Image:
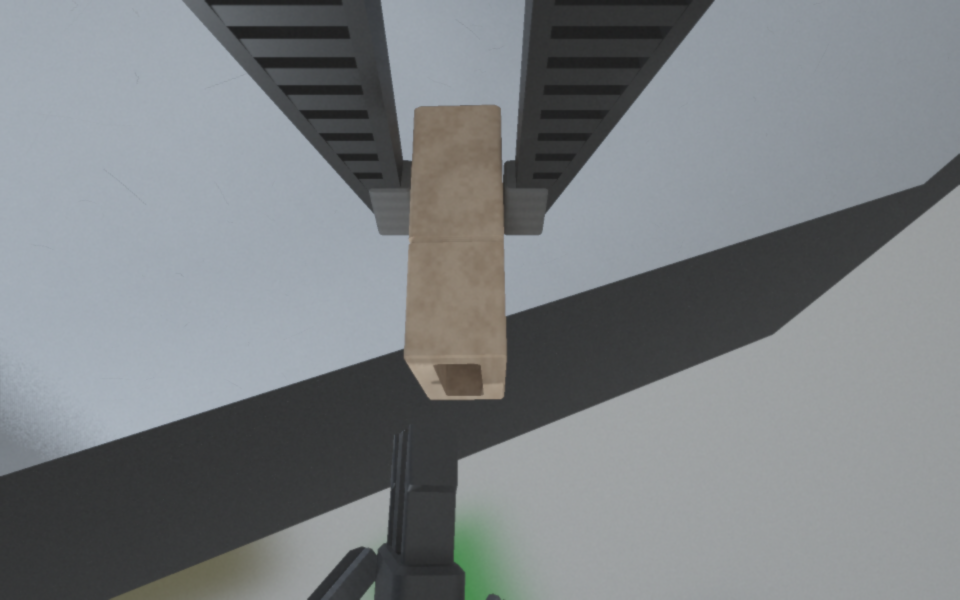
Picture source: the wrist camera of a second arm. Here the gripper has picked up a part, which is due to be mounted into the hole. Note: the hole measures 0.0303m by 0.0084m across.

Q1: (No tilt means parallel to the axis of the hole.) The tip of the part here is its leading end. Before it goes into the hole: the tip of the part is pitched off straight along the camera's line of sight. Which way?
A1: Toward the lens
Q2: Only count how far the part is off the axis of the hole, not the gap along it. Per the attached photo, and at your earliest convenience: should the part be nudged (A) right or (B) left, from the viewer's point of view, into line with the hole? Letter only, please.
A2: A
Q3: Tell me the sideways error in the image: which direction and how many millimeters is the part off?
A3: Left, 7.1 mm
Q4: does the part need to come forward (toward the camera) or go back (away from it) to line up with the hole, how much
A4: back, 6.6 mm
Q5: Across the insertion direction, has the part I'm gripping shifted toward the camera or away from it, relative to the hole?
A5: It has shifted toward the camera.
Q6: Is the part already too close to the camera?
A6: Yes
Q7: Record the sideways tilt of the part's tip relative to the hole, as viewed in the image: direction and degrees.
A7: Right, 1.6°
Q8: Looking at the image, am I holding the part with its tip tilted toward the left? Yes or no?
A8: No
